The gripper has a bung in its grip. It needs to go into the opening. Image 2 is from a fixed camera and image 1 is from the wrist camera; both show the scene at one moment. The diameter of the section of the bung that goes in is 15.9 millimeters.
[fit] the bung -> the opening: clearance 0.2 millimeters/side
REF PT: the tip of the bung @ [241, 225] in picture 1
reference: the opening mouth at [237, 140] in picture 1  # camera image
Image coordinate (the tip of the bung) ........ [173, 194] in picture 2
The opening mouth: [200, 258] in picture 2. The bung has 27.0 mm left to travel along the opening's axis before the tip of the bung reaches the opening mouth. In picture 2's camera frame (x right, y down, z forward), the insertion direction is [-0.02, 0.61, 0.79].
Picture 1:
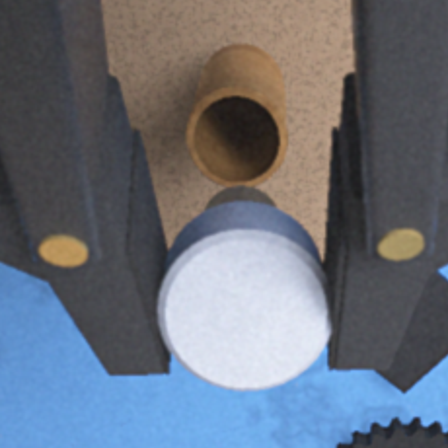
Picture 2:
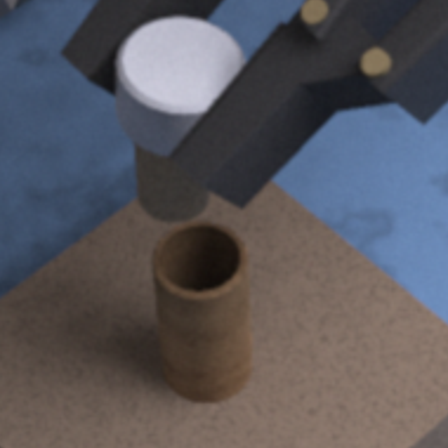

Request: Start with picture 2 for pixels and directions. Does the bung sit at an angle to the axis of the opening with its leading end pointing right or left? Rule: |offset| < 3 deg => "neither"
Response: Left
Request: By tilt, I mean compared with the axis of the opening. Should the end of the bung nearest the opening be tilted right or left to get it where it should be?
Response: right
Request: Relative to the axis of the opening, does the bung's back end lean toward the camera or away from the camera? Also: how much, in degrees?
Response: 0 deg
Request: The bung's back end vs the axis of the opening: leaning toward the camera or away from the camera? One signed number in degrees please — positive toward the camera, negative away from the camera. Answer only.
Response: 0
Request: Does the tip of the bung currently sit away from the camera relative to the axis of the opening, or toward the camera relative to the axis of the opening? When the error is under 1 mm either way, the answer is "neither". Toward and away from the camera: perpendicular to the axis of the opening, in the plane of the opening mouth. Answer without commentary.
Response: Toward
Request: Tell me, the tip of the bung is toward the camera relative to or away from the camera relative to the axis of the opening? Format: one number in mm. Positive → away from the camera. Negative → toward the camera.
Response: -4.5
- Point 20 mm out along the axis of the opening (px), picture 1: [233, 176]
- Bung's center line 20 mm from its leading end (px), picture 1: [244, 268]
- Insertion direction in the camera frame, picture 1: [-0.04, -0.57, 0.82]
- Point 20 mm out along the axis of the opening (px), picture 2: [195, 196]
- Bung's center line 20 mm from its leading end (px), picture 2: [177, 125]
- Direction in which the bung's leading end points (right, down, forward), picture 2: [-0.11, 0.62, 0.78]
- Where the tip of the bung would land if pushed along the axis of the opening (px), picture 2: [180, 278]
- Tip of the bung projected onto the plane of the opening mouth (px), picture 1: [245, 171]
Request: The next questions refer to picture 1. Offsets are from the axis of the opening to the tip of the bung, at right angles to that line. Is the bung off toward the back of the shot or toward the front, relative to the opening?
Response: Toward the back
